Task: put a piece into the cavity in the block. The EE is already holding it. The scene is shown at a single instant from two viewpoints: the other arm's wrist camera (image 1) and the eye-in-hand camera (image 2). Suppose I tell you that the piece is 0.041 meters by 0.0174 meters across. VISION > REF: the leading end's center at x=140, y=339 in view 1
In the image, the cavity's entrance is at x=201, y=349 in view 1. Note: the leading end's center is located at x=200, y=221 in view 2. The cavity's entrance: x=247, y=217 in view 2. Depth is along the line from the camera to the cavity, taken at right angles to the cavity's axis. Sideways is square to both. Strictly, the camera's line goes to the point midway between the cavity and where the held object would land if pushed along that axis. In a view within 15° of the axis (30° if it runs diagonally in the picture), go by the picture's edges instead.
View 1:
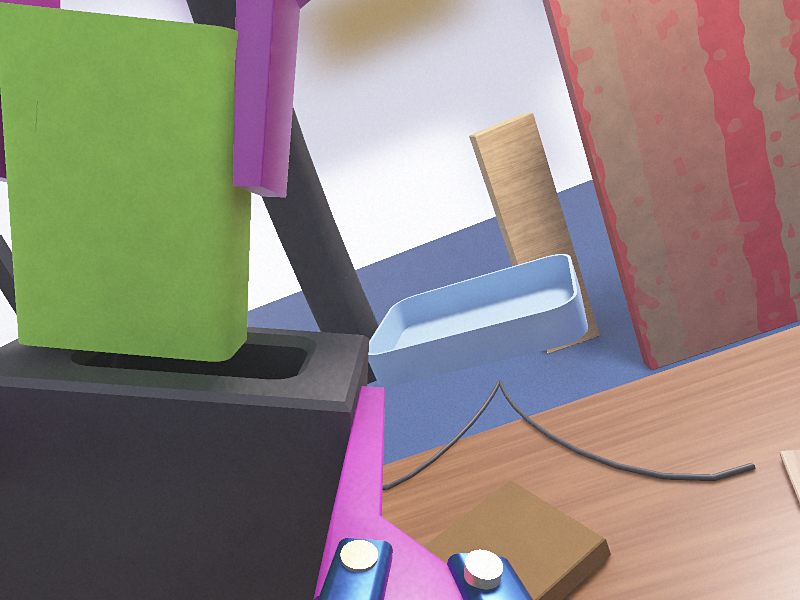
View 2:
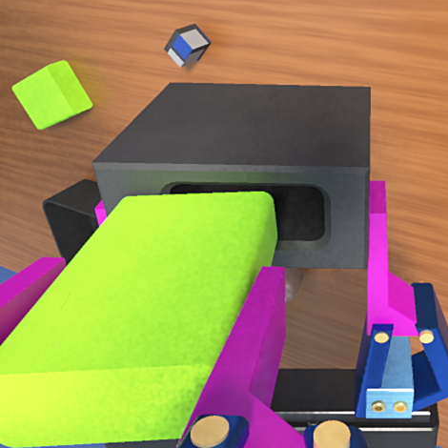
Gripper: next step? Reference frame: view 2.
Tilt the piece's tail end 4.4° further from the camera, pivoting on its leading end. Twist it 2.5° clockwise, as seen from its tail end. Move the piece 11 mm to the right and 6 mm nearer to the camera. Then guide it straight in.
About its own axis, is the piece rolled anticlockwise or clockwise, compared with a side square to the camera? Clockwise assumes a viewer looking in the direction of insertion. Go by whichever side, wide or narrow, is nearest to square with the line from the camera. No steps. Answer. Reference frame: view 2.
anticlockwise
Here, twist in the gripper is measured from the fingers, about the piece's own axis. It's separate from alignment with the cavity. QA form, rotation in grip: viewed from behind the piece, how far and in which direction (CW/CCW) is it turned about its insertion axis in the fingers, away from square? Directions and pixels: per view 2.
3.3° CCW
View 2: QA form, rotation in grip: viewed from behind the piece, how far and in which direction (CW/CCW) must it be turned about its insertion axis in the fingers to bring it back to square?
3.3° CW
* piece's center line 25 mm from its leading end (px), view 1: x=138, y=218
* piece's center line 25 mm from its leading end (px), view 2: x=171, y=279
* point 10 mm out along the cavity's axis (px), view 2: x=239, y=239
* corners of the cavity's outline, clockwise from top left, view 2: x=164, y=187, x=323, y=190, x=324, y=245, x=176, y=243
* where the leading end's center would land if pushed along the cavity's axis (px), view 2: x=202, y=218
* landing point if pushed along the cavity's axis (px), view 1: x=140, y=346
